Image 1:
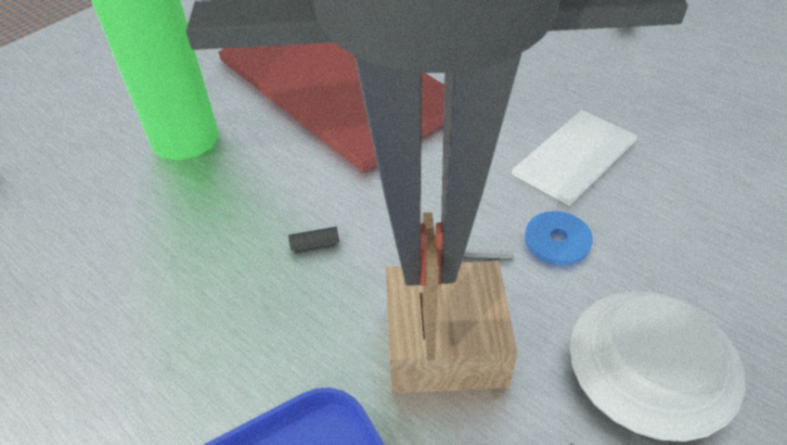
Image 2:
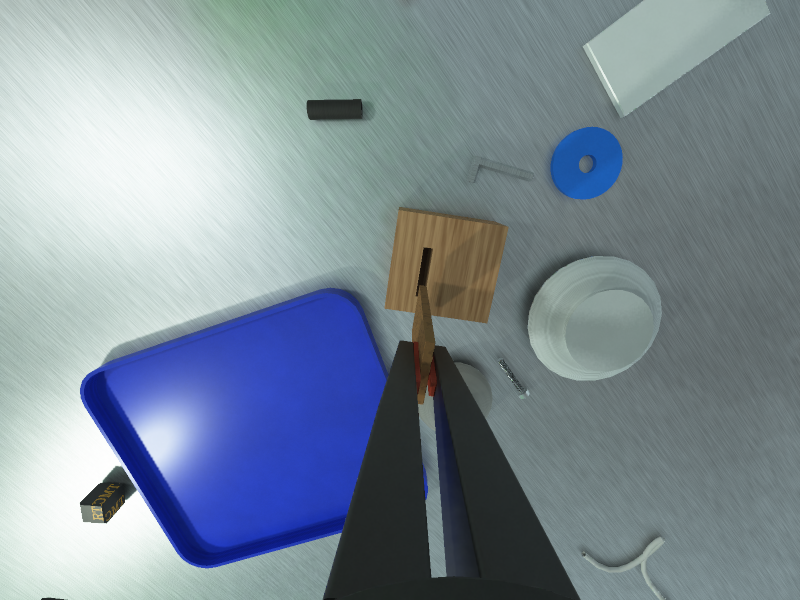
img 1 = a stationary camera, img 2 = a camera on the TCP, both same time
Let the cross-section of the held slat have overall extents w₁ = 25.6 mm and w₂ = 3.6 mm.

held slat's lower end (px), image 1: (428, 334)
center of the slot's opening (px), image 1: (426, 314)
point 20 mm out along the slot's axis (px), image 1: (426, 289)
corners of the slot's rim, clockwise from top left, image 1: (419, 292), (429, 291), (434, 339), (423, 339)
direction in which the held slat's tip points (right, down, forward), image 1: [0.03, 0.64, 0.77]
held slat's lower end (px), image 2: (419, 308)
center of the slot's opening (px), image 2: (424, 272)
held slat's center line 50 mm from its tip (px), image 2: (422, 351)
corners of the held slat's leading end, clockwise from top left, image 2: (419, 284), (426, 285), (418, 331), (411, 330)
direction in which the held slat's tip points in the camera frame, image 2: [0.02, -0.32, 0.95]
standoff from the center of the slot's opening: 10 mm
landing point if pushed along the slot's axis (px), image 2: (418, 303)
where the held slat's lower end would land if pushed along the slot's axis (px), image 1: (428, 346)
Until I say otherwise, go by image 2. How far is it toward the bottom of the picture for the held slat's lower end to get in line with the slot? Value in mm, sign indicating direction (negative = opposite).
-17
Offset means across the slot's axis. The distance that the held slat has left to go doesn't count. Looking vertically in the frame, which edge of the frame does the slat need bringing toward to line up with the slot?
The top edge
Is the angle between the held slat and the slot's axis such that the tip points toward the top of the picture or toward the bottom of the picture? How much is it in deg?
up, 3 deg
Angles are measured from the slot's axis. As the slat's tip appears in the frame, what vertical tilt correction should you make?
Tip tilted down
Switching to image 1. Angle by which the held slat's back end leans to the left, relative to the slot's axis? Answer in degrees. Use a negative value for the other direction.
0
